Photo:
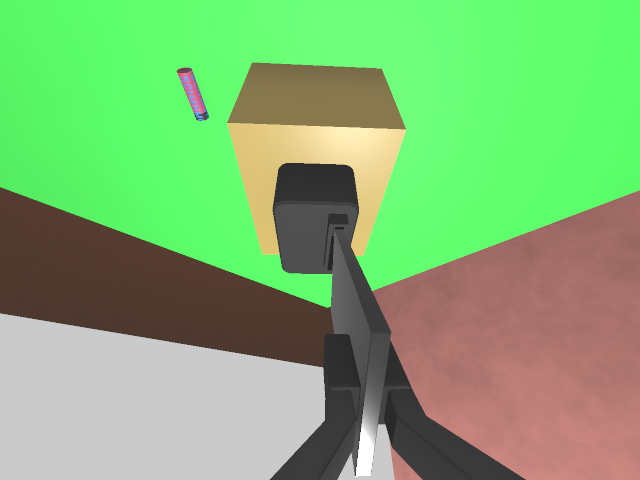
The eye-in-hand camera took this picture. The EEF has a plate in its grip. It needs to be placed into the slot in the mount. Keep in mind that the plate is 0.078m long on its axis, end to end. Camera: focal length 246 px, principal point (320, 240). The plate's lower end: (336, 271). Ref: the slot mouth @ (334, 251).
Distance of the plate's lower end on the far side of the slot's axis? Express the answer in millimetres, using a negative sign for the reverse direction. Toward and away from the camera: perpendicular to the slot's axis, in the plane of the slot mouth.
-12.7
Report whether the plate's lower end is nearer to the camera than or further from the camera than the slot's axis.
Nearer
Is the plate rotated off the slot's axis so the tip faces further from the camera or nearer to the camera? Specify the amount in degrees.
34.7° further
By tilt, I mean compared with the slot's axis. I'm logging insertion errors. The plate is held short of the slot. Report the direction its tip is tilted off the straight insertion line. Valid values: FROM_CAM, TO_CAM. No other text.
FROM_CAM
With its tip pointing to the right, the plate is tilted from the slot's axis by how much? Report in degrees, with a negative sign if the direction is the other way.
-4.6
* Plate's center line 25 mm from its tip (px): (342, 295)
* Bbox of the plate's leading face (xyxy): [330, 229, 342, 308]
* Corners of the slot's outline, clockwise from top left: (332, 226), (344, 227), (335, 270), (327, 270)
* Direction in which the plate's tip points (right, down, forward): [-0.04, -0.32, 0.95]
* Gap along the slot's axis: 21.2 mm
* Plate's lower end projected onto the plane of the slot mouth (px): (334, 239)
